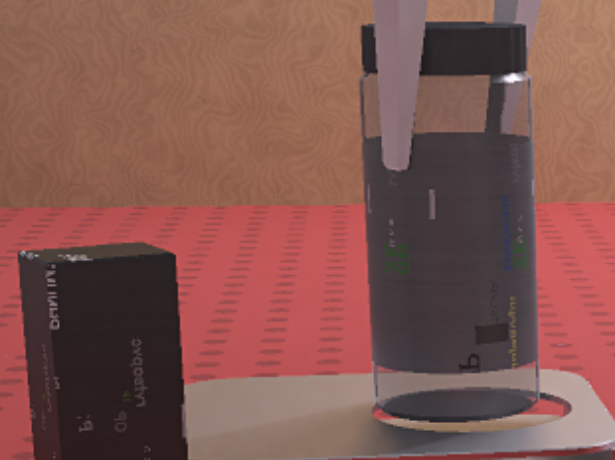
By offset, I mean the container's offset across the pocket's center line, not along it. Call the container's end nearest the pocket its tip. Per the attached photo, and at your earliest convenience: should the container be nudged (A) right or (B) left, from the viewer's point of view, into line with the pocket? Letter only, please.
A
